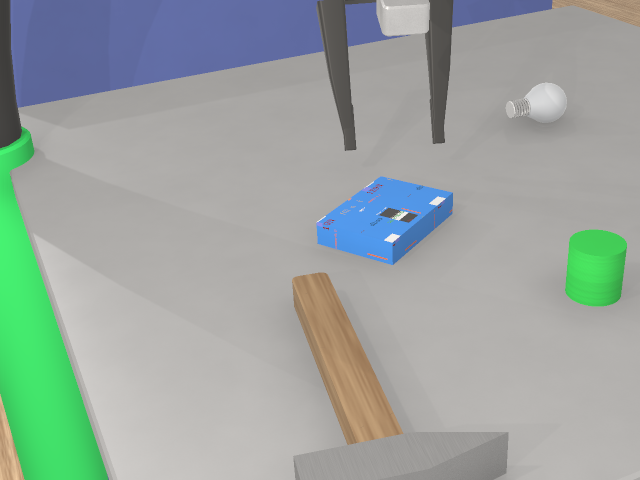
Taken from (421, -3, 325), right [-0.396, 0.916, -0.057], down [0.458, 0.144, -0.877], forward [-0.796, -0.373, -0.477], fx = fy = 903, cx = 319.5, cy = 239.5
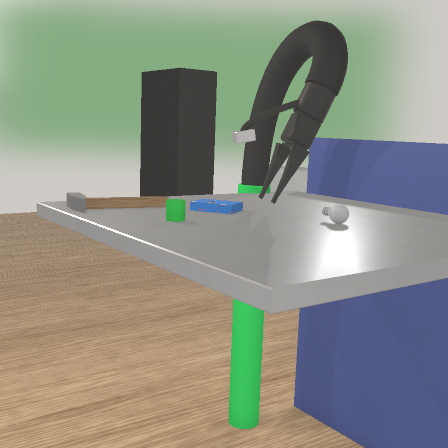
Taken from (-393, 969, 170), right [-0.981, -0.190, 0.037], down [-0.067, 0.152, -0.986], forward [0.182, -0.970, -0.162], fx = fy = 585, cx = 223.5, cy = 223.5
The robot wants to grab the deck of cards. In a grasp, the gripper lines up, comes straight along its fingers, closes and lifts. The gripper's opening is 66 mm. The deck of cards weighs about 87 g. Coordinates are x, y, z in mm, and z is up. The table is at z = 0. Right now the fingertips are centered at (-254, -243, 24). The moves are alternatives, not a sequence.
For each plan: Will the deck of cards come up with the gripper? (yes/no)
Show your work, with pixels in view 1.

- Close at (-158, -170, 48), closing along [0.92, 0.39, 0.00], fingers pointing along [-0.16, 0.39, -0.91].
Open fingertips: (451, 195) and (440, 157)
Their height above the table: 48 mm
Way in: clear.
Between the pads: nothing. They close 69 mm to the side of it.
Answer: no

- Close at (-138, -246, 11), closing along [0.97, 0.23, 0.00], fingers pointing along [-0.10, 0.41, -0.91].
Open fingertips: (334, 240) and (348, 200)
Their height above the table: 11 mm
Way in: clear.
The fingers overlap it by 9 mm from their tips.
They meet a corner or a slope.
That's too steep for friction to hold.
Answer: no
